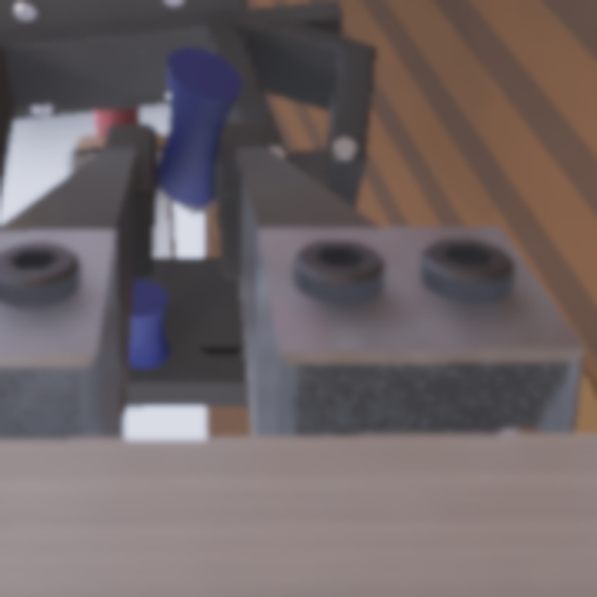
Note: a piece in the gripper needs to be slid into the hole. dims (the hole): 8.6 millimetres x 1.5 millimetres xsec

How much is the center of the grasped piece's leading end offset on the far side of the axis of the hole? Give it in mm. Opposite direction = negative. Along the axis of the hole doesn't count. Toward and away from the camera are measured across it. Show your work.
Tip at (181, 203), hole at (221, 350)
Gap along the axis ≈ 51.7 mm
Pushed straight in, it lands at (183, 324)
Its miss has a component of 25.2 px away from the camera
Scale that way ≈ 5.48 px/mm
Offset = 25.2 / 5.48 = 4.6 mm
Final answer: 4.6
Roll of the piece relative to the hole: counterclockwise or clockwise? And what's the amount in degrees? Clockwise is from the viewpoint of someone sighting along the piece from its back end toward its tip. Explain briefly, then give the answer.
Across its tip, its midline runs from (157, 189) to (205, 216)
Matched to the hole, that would run from (153, 202) to (208, 203)
So it's rolled about 31° clockwise
Final answer: 31° clockwise
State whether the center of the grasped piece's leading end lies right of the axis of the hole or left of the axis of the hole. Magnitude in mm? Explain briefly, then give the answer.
Tip at (181, 203), hole at (221, 350)
Gap along the axis ≈ 51.7 mm
Pushed straight in, it lands at (183, 324)
Its miss has a component of 38.7 px left
Scale that way ≈ 5.58 px/mm
Offset = 38.7 / 5.58 = 6.9 mm
Final answer: 6.9 mm left
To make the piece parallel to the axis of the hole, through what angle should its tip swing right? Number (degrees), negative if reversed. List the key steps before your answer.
Tip at (181, 203)
30 mm back along its center line: (201, 89)
If it were straight, that would be at (179, 90)
The difference has a component of 22.2 px right
At about 8.9 px/mm, that's 22.2 / 8.9 = 2.5 mm
Its back end leans asin(2.5 / 30) = 5° that way, so its tip points left
Final answer: 5
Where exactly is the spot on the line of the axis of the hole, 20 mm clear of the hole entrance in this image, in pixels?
(224, 313)
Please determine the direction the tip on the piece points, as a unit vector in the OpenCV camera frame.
[-0.09, 0.53, 0.85]
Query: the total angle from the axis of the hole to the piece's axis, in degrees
5
